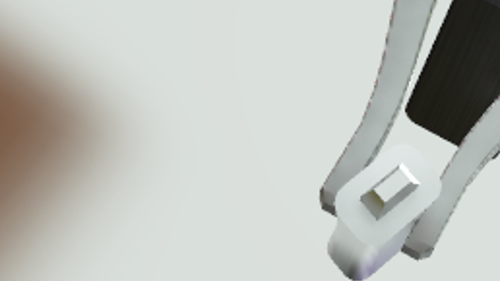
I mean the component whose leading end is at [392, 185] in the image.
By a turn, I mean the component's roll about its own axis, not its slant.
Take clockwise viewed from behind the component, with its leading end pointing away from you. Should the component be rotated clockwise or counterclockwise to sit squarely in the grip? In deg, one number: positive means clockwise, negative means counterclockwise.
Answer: 21
